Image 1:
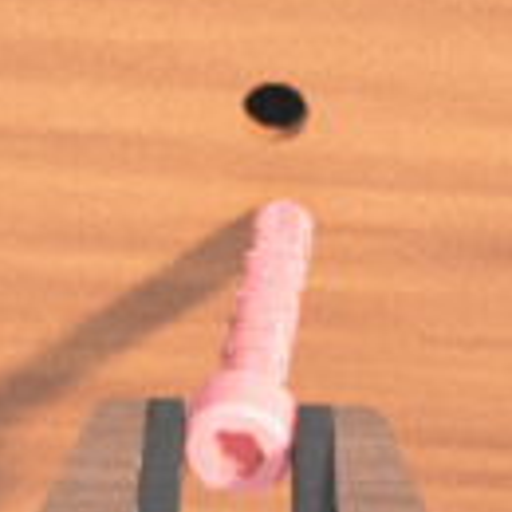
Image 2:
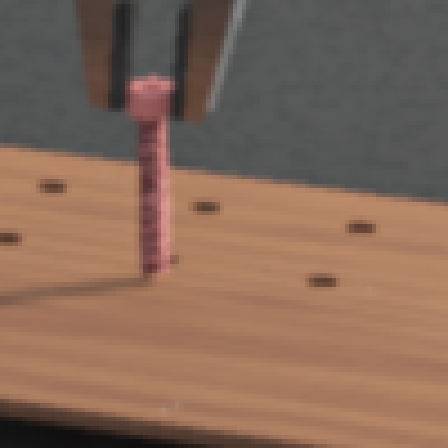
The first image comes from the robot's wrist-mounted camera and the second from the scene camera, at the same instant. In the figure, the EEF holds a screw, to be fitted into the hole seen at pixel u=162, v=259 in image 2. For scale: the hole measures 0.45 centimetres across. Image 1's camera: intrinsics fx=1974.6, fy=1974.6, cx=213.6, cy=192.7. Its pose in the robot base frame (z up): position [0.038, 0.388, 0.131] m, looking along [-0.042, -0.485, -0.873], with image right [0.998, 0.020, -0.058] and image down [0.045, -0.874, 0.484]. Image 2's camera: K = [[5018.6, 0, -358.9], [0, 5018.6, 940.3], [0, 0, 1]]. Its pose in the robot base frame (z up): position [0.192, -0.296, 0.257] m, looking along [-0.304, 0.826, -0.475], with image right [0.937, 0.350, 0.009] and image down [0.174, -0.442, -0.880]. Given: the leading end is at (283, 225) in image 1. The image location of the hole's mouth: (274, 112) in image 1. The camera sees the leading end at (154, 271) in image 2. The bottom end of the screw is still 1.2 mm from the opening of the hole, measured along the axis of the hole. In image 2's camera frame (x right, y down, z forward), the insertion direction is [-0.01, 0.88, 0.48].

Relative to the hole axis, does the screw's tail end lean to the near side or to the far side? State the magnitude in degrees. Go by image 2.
far side, 1°

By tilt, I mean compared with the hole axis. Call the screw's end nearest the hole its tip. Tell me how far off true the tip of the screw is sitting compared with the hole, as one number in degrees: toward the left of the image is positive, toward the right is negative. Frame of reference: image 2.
-4°

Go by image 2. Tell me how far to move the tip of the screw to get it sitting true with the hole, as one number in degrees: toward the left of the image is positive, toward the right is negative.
4°

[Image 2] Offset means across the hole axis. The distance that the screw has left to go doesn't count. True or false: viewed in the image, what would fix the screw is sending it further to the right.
True

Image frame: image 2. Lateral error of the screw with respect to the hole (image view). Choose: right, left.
Left

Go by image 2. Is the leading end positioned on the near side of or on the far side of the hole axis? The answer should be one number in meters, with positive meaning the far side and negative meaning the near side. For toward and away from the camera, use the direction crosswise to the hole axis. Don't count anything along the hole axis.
-0.0078
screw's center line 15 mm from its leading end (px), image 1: (257, 348)
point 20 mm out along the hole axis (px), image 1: (263, 271)
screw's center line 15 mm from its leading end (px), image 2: (152, 163)
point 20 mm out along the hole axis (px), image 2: (171, 118)
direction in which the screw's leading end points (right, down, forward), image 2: [0.06, 0.89, 0.45]
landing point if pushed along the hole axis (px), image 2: (153, 279)
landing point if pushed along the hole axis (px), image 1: (283, 216)
